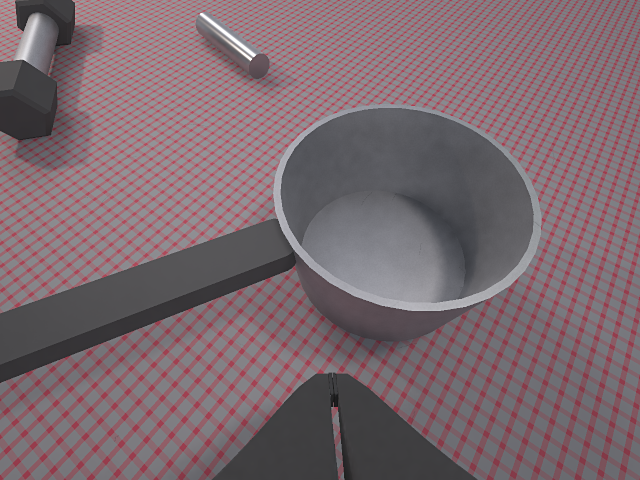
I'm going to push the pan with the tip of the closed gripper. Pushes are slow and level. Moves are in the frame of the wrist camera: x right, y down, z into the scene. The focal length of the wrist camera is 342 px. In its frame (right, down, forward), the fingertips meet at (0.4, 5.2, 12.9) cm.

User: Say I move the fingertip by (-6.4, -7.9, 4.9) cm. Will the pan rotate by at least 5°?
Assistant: Yes.

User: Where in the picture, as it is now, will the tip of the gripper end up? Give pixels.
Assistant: (206, 187)

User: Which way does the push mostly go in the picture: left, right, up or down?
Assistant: up

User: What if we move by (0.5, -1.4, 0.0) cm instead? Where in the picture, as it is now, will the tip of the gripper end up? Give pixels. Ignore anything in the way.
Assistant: (345, 340)

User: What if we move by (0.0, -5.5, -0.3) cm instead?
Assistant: (332, 232)

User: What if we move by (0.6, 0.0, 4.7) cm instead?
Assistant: (340, 341)

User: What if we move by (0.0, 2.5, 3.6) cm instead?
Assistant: (329, 399)

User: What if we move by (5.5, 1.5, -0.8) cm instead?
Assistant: (488, 432)

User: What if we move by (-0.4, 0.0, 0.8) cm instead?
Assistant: (320, 370)

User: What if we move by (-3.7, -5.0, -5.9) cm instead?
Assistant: (160, 249)

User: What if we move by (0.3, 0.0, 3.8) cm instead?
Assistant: (335, 347)
